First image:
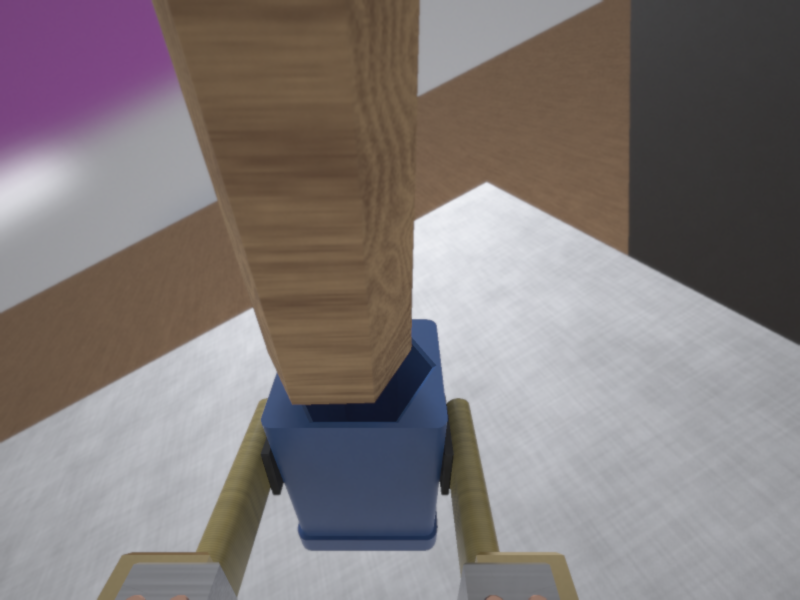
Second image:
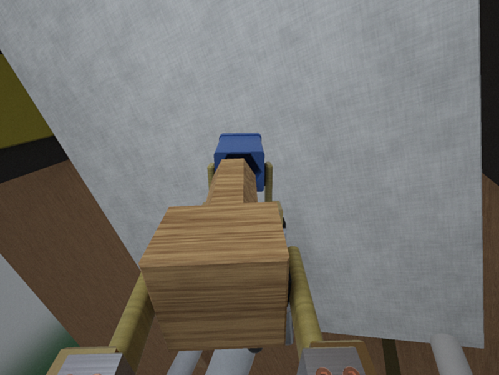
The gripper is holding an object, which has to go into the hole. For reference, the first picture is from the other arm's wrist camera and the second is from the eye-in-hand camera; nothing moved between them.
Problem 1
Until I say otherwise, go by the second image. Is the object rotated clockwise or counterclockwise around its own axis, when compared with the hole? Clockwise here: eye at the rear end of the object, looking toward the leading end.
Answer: counterclockwise
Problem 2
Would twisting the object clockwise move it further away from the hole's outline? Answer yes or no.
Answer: No
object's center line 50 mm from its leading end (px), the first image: (313,174)
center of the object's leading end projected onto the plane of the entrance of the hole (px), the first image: (342,367)
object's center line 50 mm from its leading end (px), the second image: (231,204)
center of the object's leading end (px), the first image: (339,351)
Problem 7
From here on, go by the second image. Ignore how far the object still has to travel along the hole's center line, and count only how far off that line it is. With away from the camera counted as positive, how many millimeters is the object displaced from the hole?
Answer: 1.3 mm
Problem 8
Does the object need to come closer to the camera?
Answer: Yes.
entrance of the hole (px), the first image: (360,365)
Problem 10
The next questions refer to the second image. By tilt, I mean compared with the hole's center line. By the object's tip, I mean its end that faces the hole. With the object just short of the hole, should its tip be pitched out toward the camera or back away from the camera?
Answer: Back away from the camera
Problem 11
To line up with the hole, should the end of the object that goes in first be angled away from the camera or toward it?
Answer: away
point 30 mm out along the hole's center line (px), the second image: (239,186)
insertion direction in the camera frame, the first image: [0.00, 0.79, 0.61]
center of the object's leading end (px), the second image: (234,176)
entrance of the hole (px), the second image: (239,172)
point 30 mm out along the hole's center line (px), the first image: (352,280)
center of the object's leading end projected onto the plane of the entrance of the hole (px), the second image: (234,173)
